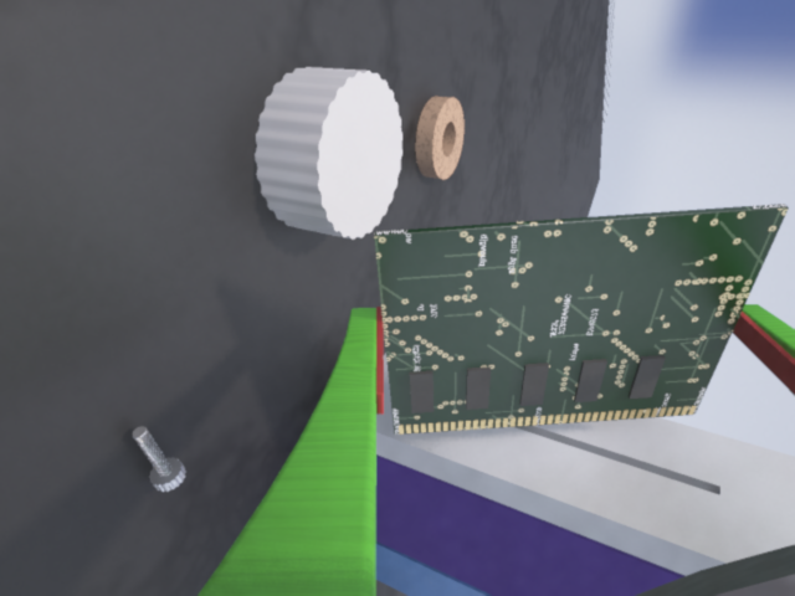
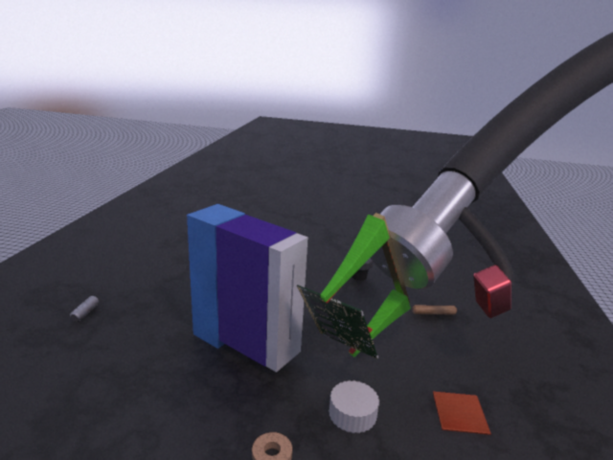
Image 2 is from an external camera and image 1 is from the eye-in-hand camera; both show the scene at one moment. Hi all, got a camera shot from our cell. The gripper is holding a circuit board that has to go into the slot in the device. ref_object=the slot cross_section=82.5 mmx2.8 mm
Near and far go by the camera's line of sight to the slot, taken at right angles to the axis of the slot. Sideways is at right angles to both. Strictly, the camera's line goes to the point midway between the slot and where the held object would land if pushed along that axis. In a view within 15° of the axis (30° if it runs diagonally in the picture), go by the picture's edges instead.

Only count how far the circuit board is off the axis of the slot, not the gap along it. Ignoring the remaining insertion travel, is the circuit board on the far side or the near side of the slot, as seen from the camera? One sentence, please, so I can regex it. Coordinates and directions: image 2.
It is on the far side.
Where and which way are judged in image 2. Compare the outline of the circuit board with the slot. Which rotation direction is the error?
Counterclockwise
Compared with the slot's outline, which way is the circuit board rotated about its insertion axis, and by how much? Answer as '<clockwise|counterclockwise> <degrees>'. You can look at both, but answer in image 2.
counterclockwise 30
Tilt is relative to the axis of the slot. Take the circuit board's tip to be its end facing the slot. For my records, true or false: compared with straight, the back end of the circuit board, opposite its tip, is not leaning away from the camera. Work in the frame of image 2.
True
